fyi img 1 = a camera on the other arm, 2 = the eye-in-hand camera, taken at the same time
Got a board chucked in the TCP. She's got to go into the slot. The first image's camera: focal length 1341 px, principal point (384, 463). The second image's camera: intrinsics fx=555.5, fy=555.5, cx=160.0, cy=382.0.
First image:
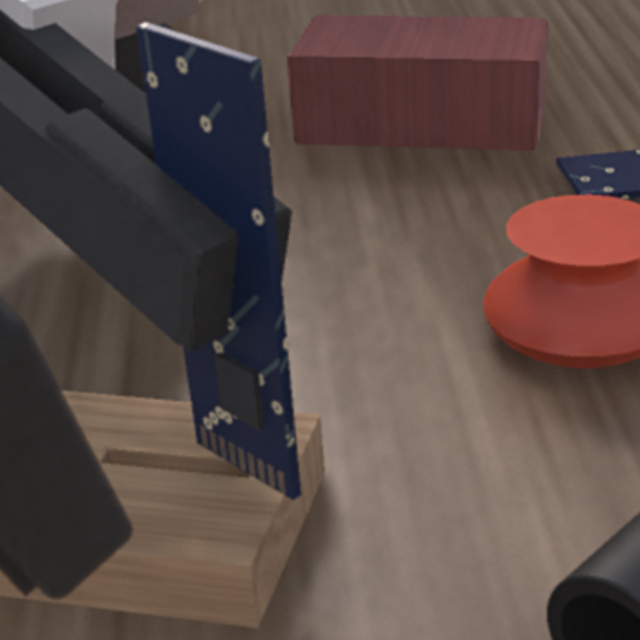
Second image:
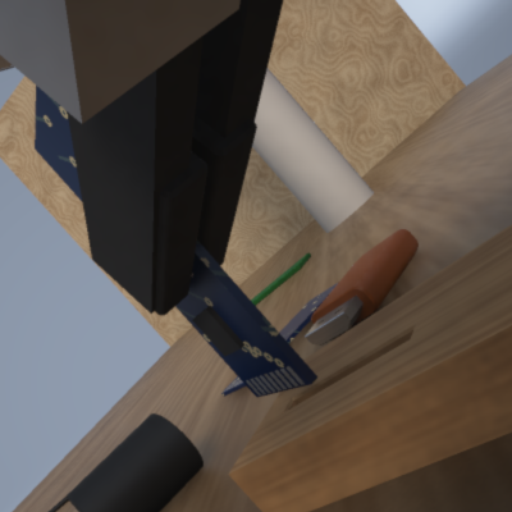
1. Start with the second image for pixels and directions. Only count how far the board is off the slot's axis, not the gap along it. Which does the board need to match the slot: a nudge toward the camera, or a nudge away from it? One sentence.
It needs a nudge toward the camera.
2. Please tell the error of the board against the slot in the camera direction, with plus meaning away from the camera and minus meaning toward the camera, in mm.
+8.4 mm
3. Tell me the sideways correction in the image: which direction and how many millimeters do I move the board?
Right, 8.3 mm
